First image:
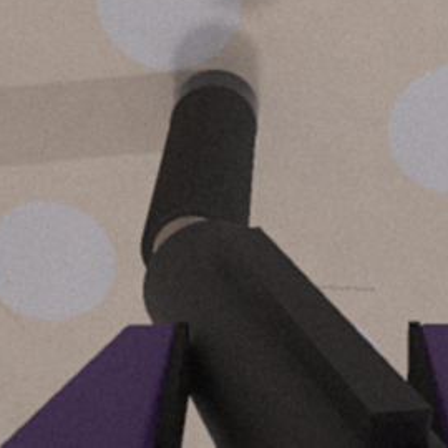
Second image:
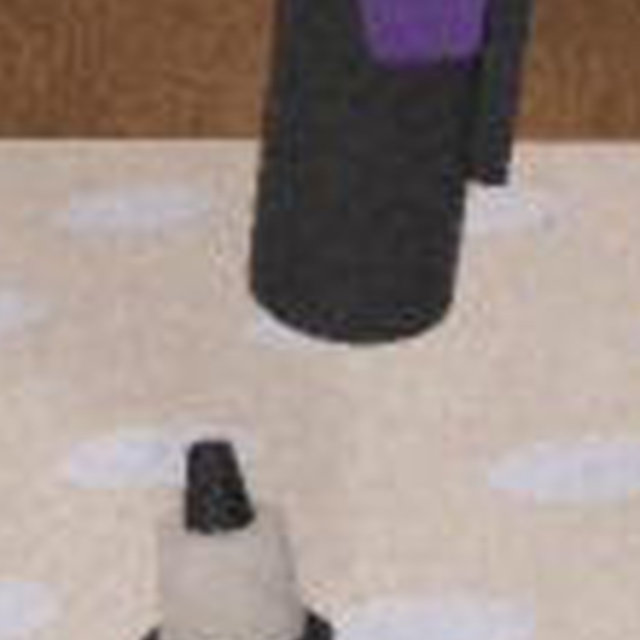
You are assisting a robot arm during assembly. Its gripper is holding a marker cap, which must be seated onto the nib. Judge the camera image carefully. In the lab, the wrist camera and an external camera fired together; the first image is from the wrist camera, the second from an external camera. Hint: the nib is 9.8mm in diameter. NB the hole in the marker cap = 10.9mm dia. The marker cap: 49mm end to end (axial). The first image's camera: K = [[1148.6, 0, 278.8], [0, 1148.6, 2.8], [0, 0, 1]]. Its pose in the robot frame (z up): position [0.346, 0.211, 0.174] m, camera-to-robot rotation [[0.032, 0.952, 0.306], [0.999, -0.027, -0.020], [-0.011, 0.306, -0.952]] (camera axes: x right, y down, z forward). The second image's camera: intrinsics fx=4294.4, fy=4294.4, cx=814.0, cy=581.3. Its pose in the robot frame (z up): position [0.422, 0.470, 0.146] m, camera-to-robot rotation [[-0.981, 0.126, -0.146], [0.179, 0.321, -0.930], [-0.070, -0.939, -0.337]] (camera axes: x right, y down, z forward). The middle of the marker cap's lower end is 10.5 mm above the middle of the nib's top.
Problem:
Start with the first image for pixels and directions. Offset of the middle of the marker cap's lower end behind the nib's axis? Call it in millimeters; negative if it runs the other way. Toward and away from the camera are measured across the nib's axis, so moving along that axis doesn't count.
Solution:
-10.6

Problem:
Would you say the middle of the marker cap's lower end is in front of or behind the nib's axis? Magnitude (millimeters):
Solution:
In front, 10.6 mm

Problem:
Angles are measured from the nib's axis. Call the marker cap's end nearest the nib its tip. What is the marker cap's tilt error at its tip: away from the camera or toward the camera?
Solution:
The tip is off by 14° away from the camera.

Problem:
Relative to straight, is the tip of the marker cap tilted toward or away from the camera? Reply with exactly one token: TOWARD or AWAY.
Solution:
AWAY

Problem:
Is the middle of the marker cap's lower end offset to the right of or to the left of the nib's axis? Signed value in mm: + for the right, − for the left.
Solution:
2.0

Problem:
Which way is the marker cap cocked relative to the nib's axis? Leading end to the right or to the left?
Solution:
Left
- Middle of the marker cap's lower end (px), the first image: [207, 282]
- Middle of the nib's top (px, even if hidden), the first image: [183, 312]
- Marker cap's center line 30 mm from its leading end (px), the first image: [300, 417]
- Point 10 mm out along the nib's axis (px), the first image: [175, 366]
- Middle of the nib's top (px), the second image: [209, 445]
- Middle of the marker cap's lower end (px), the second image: [350, 290]
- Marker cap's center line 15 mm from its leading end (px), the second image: [373, 89]
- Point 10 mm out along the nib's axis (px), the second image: [191, 299]
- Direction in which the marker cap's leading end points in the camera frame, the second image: [-0.16, 0.80, 0.58]
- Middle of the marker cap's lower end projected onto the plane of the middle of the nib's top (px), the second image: [367, 444]
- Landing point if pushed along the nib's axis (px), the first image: [213, 231]

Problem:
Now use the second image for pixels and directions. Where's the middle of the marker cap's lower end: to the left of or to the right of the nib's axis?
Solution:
Right

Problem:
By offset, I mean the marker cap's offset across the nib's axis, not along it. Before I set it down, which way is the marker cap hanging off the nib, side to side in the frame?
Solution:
Right
